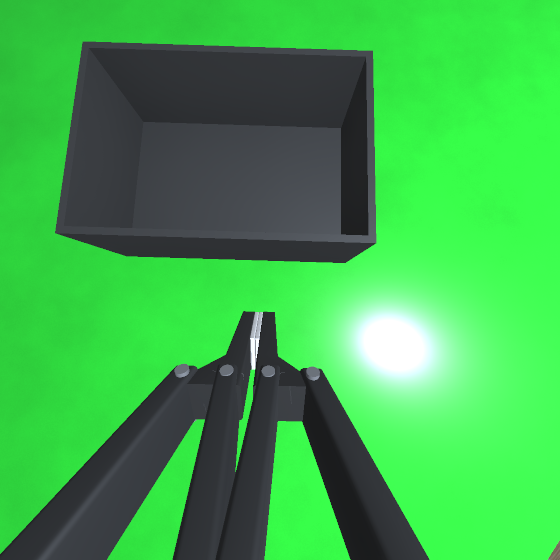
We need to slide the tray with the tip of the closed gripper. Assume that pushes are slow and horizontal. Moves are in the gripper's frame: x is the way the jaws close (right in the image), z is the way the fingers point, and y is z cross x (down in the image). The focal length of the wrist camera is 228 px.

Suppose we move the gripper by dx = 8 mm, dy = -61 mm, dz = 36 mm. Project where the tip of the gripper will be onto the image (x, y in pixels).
[277, 197]

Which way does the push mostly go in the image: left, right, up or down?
up

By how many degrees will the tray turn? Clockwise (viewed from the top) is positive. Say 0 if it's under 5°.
-13
